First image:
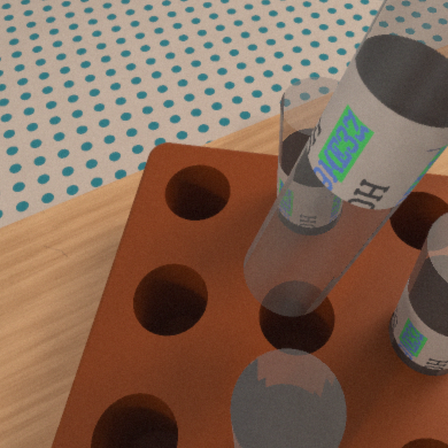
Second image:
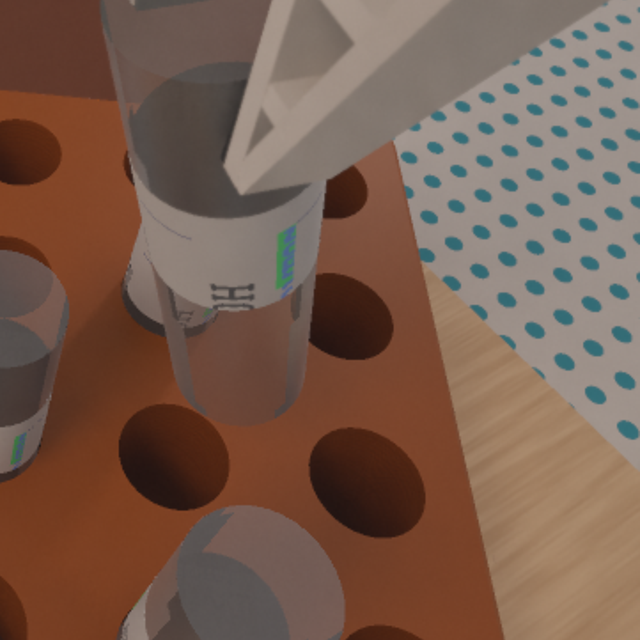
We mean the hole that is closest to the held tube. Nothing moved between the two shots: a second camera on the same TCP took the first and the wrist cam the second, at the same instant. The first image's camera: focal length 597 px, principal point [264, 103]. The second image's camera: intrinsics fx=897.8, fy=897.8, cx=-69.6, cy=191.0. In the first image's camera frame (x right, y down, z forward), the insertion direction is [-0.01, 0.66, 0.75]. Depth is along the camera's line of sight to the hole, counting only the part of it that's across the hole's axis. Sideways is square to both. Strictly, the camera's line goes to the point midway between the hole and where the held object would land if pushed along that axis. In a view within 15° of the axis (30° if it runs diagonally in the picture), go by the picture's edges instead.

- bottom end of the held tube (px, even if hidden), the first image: [284, 275]
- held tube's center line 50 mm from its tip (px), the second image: [232, 265]
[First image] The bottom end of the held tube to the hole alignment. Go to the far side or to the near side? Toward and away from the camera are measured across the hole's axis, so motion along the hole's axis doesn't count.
far side
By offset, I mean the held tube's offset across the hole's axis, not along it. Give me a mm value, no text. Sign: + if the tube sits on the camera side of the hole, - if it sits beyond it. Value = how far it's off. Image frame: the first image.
5
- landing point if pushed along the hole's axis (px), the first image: [281, 326]
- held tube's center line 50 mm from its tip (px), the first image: [343, 186]
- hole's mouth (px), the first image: [296, 316]
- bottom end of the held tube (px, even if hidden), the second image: [237, 366]
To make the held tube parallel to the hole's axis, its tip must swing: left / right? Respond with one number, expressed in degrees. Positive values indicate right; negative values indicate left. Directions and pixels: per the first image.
16
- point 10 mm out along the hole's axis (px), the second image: [181, 440]
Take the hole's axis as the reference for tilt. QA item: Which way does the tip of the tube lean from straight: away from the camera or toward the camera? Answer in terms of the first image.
The tip leans 6° toward the camera.
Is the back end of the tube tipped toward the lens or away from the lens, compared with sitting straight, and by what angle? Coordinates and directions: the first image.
Away from the lens, 6°
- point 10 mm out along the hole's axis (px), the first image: [298, 306]
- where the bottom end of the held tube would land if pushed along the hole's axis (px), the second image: [193, 440]
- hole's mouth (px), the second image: [173, 455]
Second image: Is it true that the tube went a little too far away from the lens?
Yes
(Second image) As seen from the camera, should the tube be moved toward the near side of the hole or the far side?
near
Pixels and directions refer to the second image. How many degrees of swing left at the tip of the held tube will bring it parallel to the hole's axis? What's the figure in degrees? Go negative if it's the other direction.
11
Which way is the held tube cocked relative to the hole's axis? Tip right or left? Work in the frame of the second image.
right
